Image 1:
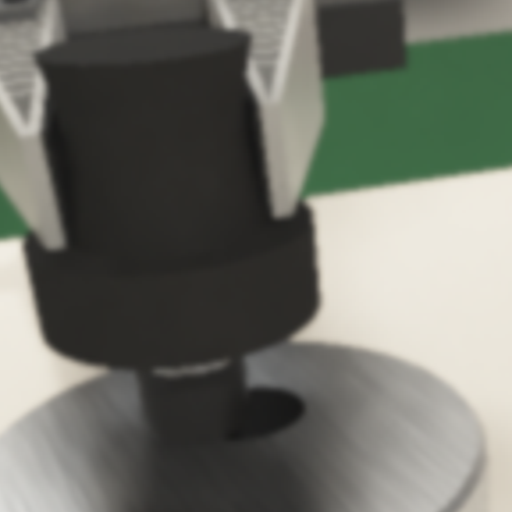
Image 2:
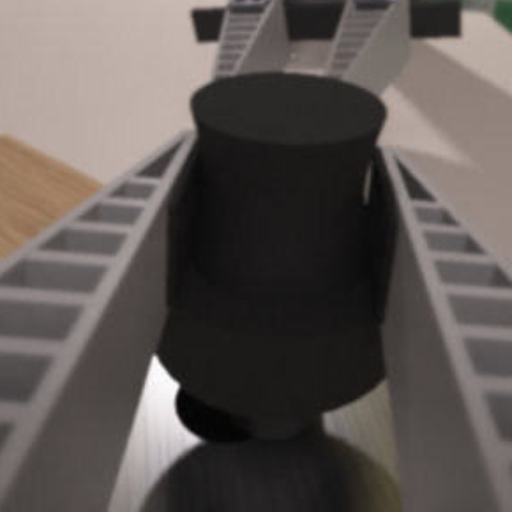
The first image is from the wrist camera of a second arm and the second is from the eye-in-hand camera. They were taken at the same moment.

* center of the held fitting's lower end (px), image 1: (198, 419)
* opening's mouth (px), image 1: (248, 412)
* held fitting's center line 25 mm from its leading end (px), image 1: (179, 289)
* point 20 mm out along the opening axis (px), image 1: (233, 310)
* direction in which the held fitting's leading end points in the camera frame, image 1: [0.06, 0.87, 0.50]
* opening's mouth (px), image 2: (227, 398)
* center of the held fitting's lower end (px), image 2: (272, 399)
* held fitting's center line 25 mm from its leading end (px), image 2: (278, 297)
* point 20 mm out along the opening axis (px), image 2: (231, 317)
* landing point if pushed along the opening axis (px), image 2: (272, 400)
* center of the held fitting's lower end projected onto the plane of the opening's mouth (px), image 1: (198, 421)

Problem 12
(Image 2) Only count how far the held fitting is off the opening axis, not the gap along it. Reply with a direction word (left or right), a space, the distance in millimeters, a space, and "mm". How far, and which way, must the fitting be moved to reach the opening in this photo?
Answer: left 9.2 mm

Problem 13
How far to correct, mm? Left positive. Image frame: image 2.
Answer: 9.2 mm

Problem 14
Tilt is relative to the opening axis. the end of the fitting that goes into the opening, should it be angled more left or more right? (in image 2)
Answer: left

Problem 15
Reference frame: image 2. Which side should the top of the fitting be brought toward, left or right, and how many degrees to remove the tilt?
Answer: Right, 2°
